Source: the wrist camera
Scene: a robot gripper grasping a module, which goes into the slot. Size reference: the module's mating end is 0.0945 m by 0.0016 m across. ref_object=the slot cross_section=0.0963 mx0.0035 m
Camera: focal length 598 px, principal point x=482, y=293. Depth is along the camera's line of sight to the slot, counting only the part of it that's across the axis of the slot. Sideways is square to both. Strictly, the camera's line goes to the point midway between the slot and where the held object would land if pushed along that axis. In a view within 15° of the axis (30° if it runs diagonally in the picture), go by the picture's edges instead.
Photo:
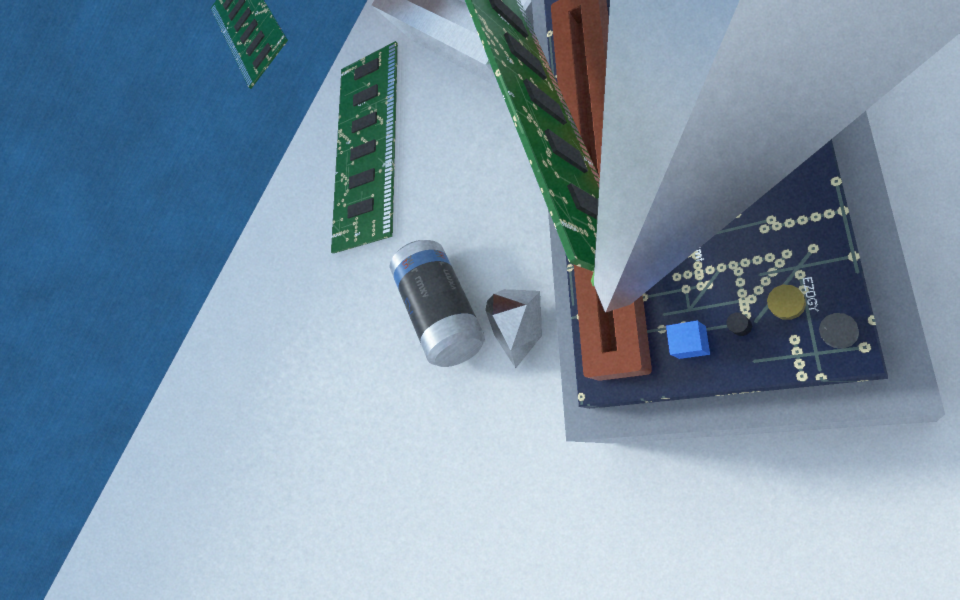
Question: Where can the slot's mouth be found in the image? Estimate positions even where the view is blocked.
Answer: x=590, y=164

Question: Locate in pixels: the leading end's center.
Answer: x=572, y=123

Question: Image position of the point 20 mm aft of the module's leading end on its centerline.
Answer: x=531, y=92

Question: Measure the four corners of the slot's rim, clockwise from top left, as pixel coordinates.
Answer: x=568, y=13, x=580, y=8, x=616, y=347, x=602, y=349

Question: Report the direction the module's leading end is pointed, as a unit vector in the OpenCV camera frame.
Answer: [0.58, 0.13, 0.80]

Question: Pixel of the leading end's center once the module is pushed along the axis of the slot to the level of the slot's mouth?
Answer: x=579, y=131

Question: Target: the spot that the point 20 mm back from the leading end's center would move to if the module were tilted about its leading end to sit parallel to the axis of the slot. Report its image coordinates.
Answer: x=533, y=84

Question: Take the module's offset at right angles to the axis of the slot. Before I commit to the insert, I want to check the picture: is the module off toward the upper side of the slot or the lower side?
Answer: It's off toward the upper side in the picture.

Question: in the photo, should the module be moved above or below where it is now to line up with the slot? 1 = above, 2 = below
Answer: 2

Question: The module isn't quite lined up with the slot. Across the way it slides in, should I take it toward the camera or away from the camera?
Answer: toward

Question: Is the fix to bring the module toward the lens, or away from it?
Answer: Toward the lens, 9.5 mm.

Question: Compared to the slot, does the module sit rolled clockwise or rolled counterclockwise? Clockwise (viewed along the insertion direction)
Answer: counterclockwise

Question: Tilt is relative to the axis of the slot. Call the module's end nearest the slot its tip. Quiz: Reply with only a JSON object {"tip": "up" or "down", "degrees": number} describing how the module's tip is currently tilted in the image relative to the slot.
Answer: {"tip": "up", "degrees": 5}

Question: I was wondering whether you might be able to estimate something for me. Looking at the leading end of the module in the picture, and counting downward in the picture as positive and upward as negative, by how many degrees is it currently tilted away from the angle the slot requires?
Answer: -5°
